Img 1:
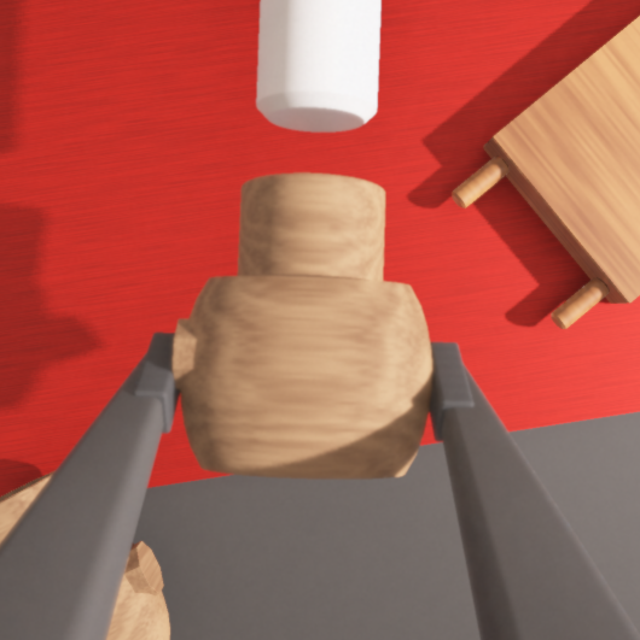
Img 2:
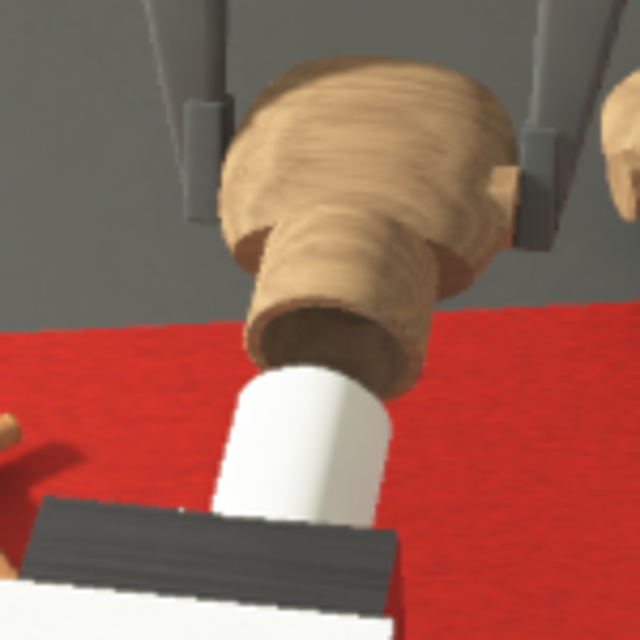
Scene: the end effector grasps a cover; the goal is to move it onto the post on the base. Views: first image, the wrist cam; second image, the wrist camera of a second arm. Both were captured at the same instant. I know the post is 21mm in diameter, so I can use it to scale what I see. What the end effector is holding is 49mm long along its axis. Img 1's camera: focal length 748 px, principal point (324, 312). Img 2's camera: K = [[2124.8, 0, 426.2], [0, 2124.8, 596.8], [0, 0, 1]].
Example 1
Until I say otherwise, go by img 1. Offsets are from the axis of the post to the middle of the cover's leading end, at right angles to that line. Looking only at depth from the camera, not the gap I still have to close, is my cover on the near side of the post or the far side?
It's on the far side.
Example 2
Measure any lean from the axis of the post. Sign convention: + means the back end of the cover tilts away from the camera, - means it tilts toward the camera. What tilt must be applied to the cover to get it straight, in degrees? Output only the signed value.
+3
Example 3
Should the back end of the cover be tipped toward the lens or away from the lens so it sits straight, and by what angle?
Away from the lens, 3°
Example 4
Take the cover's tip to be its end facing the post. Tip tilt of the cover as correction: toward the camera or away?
As correction, the tip should be tilted 3° toward the camera.
